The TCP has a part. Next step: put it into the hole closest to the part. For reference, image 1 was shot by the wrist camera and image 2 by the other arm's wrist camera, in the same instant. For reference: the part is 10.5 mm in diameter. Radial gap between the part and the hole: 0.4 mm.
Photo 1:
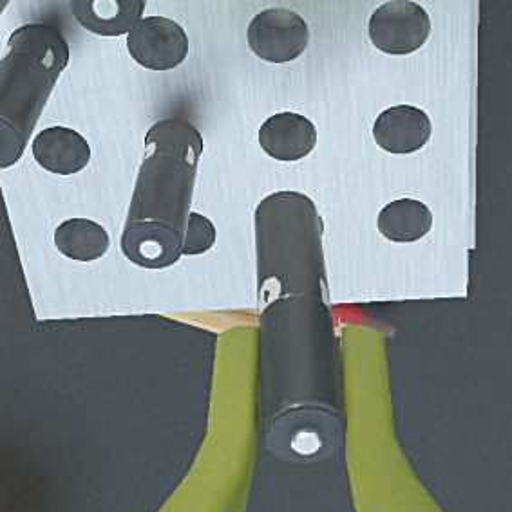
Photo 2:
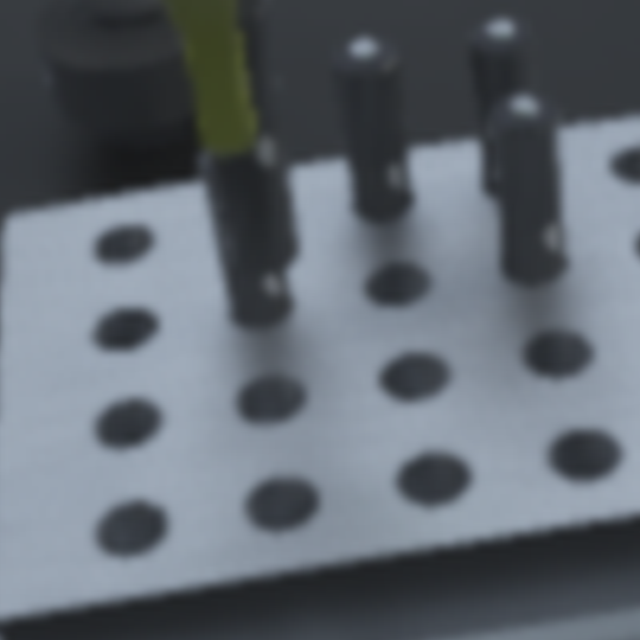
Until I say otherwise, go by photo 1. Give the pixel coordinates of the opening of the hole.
(287,136)
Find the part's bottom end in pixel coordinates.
(285,215)
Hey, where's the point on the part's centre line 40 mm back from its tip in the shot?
(303,410)
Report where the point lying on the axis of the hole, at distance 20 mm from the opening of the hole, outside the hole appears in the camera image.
(286,200)
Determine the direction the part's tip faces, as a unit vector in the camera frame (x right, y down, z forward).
[-0.07, -0.44, 0.90]
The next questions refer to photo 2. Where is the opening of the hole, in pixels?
(270,399)
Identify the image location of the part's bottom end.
(264,254)
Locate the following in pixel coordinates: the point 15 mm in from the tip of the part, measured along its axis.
(251,174)
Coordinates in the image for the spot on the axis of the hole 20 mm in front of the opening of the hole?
(250,299)
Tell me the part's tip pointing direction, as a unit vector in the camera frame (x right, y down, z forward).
[-0.01, 0.61, 0.80]
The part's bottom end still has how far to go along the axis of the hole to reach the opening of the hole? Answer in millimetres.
28.2 mm
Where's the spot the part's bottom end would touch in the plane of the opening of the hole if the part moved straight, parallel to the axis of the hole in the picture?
(291,397)
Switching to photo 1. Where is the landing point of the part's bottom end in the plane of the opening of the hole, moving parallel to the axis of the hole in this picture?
(288,122)
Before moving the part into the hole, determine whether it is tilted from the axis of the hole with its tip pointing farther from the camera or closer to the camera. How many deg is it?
farther, 1 degree
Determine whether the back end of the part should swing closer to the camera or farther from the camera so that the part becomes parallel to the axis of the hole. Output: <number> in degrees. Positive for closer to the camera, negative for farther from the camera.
-1
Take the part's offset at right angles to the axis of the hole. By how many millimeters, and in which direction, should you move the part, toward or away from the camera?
3.2 mm away from the camera
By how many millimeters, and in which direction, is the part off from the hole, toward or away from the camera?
3.2 mm toward the camera
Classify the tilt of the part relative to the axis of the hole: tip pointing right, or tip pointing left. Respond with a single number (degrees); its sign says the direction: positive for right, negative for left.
-4
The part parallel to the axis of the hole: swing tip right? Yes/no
yes
